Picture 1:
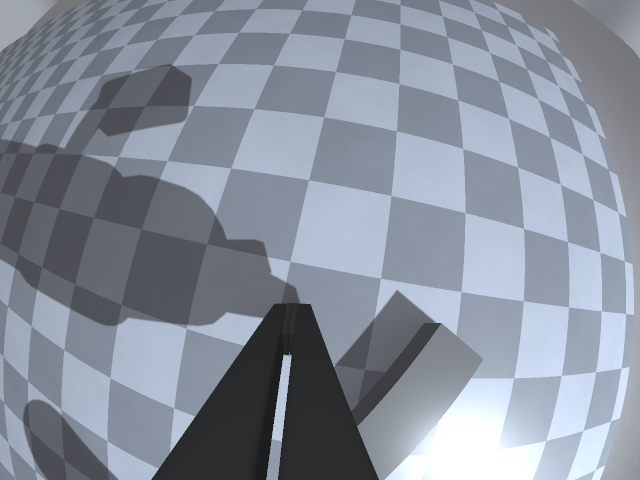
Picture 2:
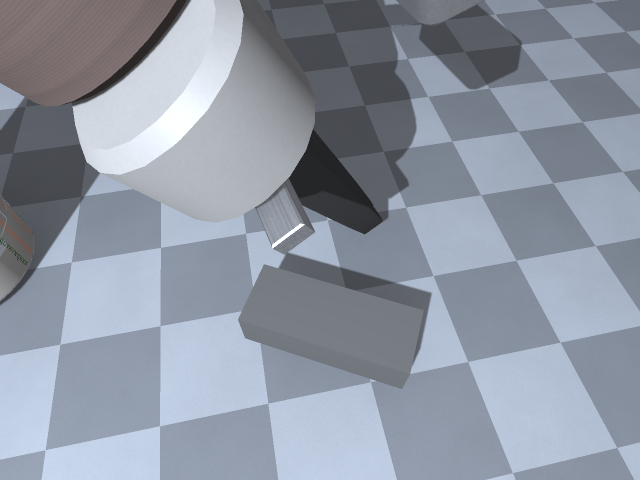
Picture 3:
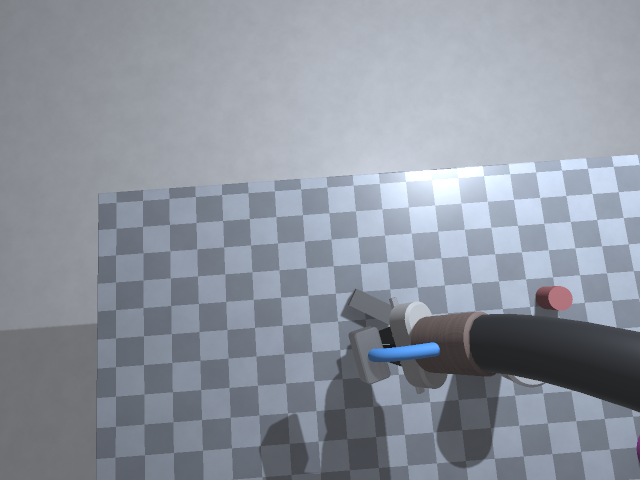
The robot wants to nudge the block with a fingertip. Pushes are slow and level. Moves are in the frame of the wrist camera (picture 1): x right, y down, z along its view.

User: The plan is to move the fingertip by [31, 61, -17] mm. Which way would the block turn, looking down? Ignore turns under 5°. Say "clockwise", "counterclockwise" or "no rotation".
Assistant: counterclockwise
